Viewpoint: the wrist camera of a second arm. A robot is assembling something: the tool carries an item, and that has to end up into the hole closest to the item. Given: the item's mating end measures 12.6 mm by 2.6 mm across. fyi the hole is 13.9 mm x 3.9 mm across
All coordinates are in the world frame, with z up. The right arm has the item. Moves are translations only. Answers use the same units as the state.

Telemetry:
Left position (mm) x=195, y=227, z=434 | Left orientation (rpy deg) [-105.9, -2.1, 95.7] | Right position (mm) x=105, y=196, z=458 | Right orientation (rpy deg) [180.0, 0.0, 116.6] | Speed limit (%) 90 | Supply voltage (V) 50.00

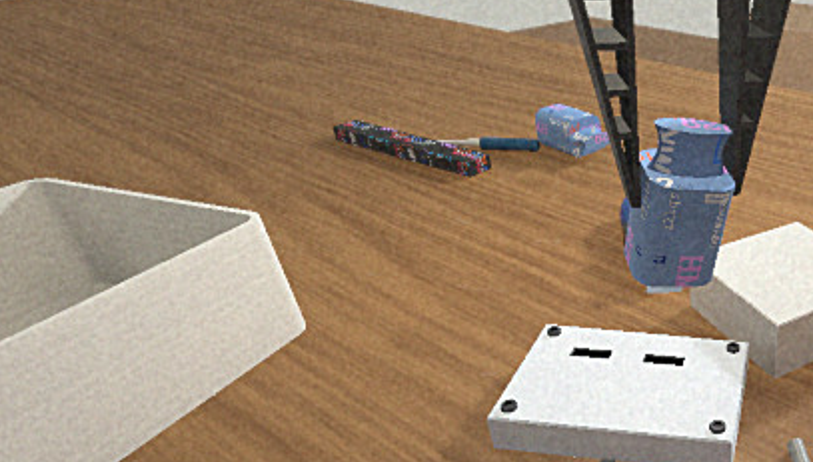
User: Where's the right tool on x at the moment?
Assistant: 105

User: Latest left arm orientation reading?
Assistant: [-105.9, -2.1, 95.7]

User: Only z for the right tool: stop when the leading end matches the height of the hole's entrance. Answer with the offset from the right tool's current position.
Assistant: x=0, y=0, z=-28
